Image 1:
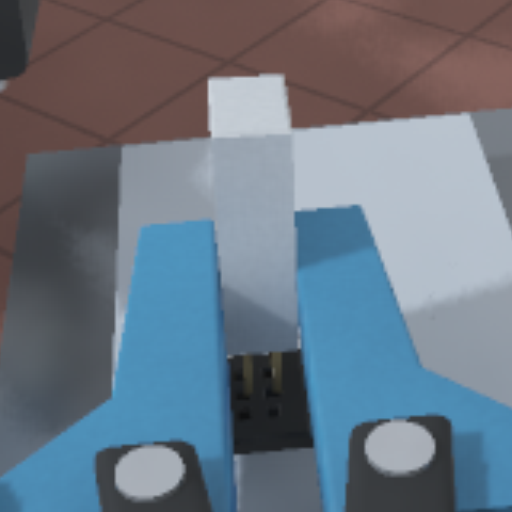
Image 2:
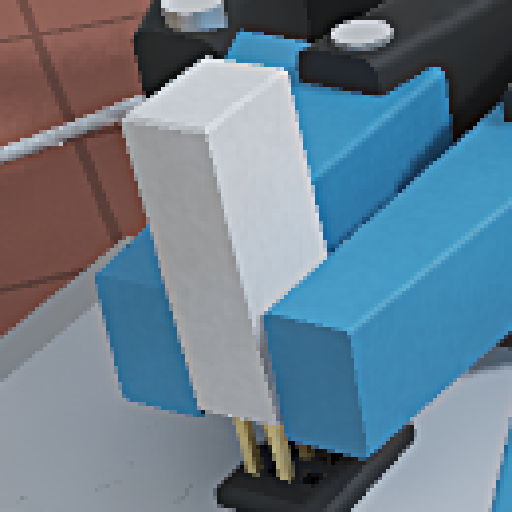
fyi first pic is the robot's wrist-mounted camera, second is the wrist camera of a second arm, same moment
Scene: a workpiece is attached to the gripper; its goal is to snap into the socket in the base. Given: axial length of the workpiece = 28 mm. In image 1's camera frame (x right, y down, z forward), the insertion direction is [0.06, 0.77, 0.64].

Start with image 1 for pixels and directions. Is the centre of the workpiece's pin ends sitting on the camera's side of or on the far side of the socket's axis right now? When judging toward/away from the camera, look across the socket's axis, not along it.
far side
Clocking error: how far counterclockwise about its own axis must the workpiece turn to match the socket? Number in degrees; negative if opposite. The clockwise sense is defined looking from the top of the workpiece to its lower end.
0
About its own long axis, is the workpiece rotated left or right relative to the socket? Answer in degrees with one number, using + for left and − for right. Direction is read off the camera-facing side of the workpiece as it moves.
0
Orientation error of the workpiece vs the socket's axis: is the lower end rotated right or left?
left
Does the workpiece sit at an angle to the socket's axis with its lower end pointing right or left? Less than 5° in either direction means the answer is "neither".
neither
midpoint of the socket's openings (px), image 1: (257, 393)
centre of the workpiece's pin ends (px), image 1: (261, 371)
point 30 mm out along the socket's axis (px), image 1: (226, 102)
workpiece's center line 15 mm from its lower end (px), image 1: (255, 236)
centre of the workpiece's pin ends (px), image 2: (292, 452)
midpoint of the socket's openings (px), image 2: (315, 452)
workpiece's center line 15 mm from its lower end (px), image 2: (247, 267)
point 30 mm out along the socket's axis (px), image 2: (239, 65)
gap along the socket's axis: 0.11 cm
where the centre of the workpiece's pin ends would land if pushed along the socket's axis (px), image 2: (294, 464)
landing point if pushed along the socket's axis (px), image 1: (262, 379)
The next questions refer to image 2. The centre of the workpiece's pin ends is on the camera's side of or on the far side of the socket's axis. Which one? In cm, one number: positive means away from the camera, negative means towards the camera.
-0.09
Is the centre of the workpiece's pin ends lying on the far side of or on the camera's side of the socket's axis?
camera's side
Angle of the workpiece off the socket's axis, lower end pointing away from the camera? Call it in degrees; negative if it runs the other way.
-1
